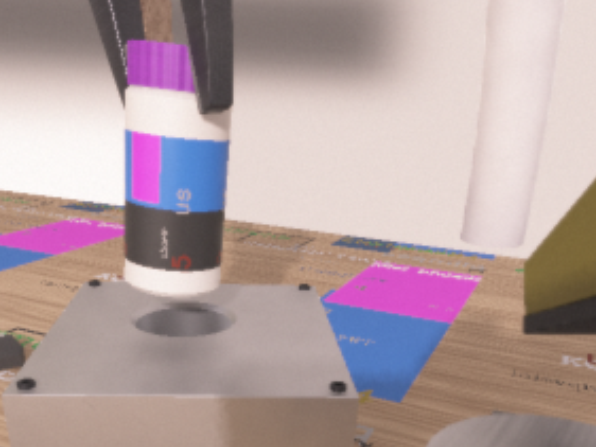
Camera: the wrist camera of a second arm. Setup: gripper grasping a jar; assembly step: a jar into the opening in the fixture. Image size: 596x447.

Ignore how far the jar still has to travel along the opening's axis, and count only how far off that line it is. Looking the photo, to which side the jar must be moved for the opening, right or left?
Right
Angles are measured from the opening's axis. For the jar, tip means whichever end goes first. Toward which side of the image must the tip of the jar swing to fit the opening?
Right
